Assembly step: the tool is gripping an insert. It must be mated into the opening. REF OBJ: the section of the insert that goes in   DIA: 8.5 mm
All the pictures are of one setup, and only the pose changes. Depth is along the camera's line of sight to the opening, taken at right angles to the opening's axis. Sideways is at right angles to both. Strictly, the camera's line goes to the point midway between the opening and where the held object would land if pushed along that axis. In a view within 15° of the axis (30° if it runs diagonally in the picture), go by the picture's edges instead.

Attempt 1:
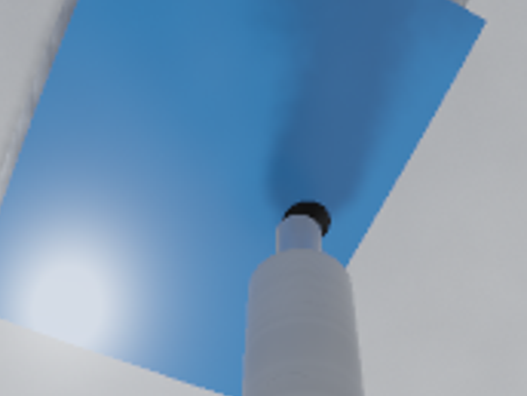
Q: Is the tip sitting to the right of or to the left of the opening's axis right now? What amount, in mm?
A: Left, 1.9 mm

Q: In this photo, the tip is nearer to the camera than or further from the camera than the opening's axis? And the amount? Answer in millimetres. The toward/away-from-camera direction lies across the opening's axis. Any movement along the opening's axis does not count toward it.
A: Further, 0.7 mm

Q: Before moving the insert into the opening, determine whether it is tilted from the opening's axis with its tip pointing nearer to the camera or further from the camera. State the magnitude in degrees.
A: Nearer, 4°

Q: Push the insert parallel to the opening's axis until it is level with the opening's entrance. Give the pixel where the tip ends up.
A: (297, 229)

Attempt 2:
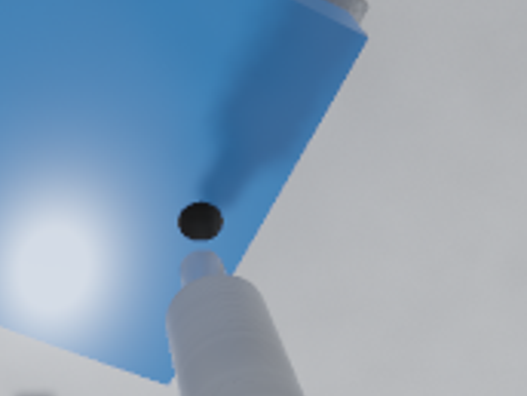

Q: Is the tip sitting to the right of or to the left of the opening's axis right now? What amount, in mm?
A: Left, 0.3 mm

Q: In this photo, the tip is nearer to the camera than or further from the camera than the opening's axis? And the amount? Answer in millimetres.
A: Further, 2.4 mm

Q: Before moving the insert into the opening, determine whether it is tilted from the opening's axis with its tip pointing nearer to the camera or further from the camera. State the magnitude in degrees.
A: Further, 4°

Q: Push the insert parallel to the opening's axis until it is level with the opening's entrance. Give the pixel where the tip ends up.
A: (199, 232)

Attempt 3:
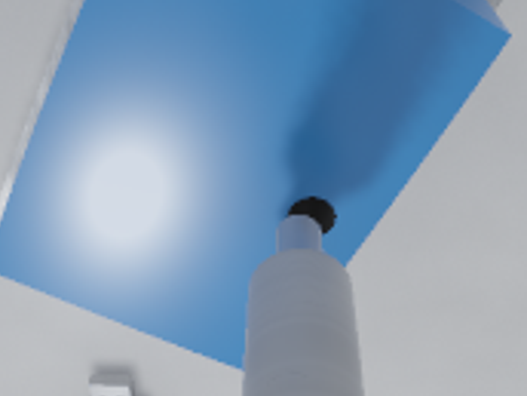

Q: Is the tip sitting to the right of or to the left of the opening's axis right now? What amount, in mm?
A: Left, 2.6 mm

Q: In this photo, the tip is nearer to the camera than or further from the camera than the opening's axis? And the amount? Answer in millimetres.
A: Further, 1.4 mm

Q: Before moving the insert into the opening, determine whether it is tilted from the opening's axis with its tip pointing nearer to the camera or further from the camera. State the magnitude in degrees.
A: Further, 3°

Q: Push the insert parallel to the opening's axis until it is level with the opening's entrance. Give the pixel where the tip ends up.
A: (298, 224)

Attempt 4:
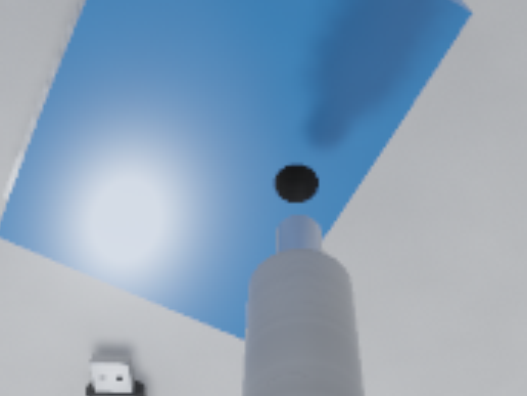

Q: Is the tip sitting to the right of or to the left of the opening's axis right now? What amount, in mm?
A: 0.0 mm

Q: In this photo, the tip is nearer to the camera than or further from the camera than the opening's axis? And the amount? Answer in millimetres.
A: 0.0 mm

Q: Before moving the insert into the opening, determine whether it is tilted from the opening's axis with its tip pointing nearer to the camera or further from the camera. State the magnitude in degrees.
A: 0°

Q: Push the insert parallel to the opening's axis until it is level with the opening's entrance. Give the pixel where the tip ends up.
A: (296, 183)

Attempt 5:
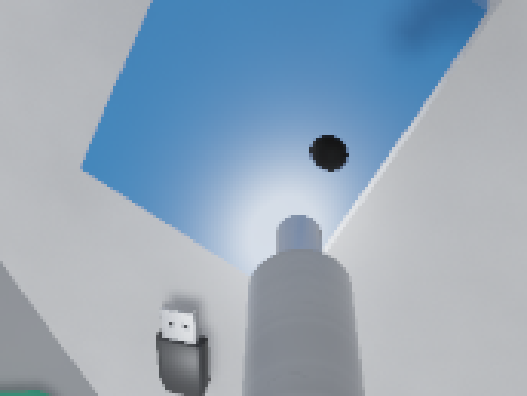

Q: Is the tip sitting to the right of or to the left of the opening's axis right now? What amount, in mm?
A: Right, 2.2 mm

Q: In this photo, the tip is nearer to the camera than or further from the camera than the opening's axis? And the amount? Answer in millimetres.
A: Nearer, 3.1 mm

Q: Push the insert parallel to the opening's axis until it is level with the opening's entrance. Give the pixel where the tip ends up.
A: (343, 147)

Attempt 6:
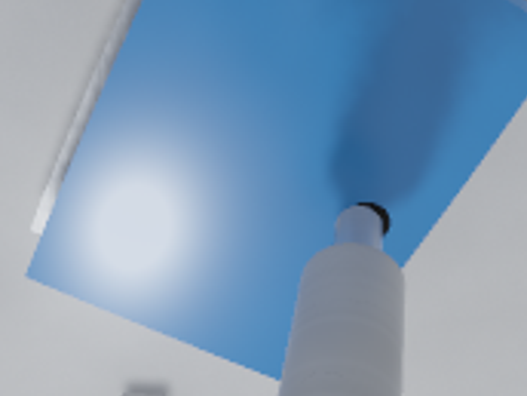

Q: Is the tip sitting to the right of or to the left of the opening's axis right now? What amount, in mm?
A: Left, 1.2 mm

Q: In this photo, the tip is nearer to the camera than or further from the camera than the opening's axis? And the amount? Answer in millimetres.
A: Nearer, 0.9 mm

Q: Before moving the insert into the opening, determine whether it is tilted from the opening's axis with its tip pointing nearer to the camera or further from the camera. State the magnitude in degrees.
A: Nearer, 1°

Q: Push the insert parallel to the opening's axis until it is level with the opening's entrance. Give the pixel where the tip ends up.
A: (358, 220)

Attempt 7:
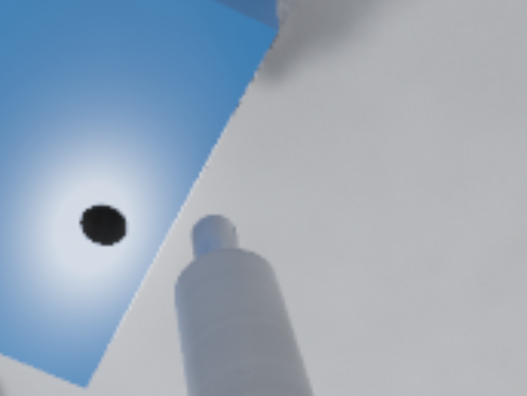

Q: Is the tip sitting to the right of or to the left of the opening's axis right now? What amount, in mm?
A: Right, 20.2 mm

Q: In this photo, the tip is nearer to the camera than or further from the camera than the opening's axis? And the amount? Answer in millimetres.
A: Nearer, 5.1 mm

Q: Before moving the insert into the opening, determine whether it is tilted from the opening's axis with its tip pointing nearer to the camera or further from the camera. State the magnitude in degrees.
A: Further, 3°

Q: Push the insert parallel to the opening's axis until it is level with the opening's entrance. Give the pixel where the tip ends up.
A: (213, 228)
